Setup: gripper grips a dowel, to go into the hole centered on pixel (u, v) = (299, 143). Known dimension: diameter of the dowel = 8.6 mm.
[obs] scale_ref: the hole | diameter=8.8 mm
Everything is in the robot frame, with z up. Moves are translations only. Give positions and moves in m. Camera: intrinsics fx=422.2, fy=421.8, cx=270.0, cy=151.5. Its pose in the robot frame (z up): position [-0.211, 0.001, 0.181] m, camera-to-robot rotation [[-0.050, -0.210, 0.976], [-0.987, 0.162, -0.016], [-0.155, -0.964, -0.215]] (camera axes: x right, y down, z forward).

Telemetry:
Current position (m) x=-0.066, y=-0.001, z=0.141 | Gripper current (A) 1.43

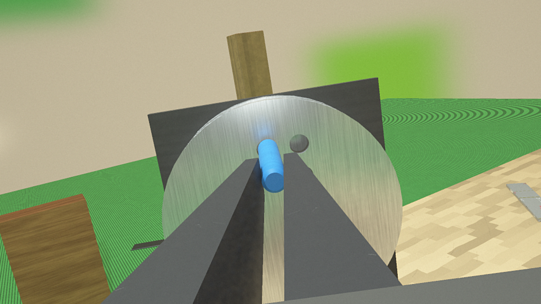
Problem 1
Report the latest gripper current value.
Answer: 1.43 A

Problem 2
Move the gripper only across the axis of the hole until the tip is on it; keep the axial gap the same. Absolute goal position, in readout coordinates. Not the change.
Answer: x=-0.066, y=-0.015, z=0.139

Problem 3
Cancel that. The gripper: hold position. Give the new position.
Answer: x=-0.066, y=-0.001, z=0.141
